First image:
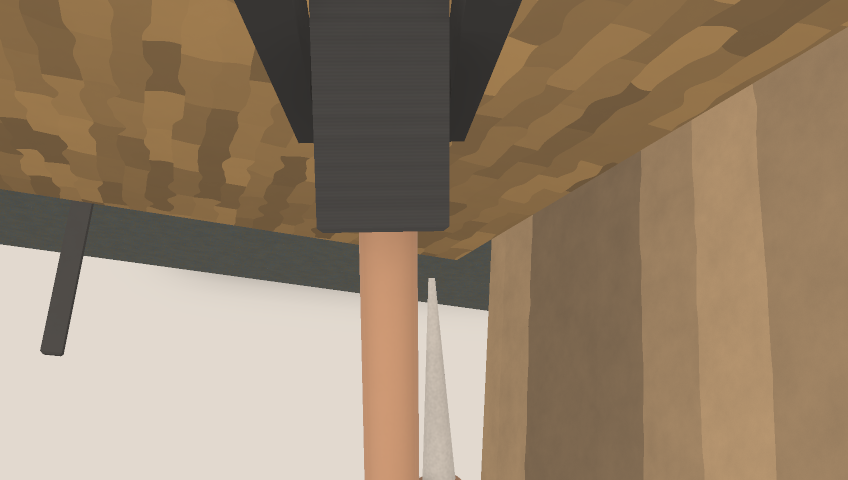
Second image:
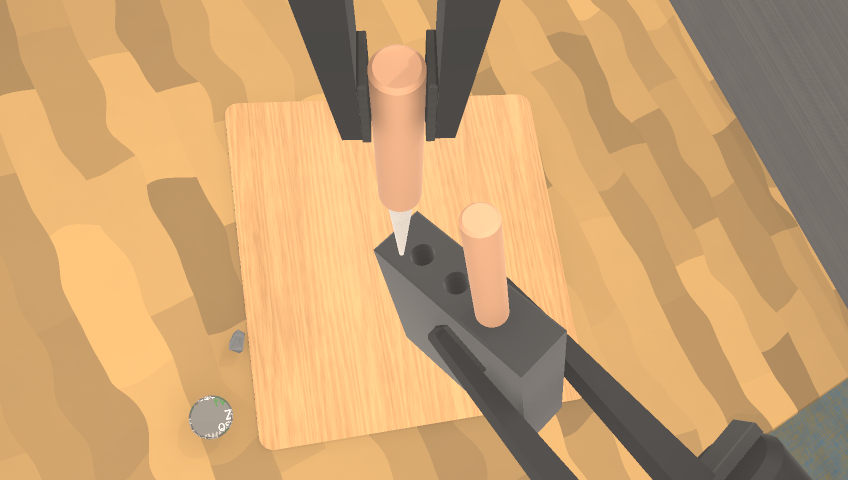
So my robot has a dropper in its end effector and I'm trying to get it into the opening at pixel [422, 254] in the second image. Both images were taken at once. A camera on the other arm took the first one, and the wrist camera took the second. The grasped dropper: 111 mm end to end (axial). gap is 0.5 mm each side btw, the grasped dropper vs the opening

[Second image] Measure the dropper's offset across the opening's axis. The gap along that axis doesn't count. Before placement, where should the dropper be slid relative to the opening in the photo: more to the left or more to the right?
It should be slid more to the right.
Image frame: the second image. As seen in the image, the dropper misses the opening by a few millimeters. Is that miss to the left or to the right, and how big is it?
To the left, 6.9 mm
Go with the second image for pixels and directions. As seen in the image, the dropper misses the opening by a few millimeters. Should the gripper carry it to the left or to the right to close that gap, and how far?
To the right, 6.9 mm
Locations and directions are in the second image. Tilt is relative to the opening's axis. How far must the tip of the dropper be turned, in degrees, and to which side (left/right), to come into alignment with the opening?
6 degrees, right
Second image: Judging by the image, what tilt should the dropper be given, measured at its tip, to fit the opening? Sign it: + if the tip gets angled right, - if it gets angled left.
6°
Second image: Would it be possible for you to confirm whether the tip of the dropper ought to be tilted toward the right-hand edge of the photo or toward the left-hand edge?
It ought to be tilted toward the right-hand edge.
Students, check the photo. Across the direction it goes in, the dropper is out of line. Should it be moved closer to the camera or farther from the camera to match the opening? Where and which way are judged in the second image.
Farther
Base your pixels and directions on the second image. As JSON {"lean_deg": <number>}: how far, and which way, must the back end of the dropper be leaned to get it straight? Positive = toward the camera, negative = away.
{"lean_deg": -12}
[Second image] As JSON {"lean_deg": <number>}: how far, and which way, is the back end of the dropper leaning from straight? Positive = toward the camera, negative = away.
{"lean_deg": 12}
